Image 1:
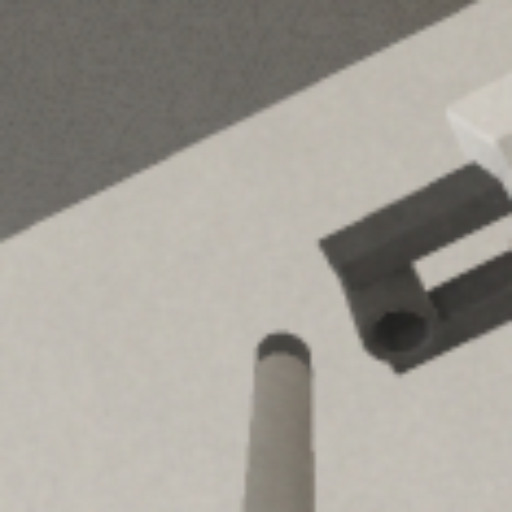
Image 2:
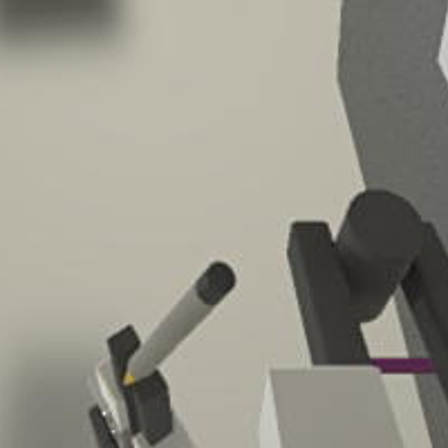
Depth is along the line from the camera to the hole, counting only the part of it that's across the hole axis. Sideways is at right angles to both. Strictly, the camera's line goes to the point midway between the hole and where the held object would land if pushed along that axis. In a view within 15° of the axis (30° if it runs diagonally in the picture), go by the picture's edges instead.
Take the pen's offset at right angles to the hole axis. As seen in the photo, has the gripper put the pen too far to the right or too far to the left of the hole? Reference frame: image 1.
It has put it too far to the left.

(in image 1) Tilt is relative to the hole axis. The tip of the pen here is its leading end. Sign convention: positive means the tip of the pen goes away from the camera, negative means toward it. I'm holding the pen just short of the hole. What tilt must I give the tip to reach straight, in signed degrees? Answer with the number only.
-16

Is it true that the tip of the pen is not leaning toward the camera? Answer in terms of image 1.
Yes

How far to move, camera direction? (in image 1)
23 mm away from the camera.

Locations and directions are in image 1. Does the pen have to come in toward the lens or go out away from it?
out

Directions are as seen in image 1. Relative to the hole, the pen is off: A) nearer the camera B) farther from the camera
A

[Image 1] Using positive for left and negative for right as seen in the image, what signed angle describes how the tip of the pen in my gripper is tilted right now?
-5°

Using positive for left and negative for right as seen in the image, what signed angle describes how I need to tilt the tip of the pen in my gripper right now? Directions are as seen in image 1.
5°
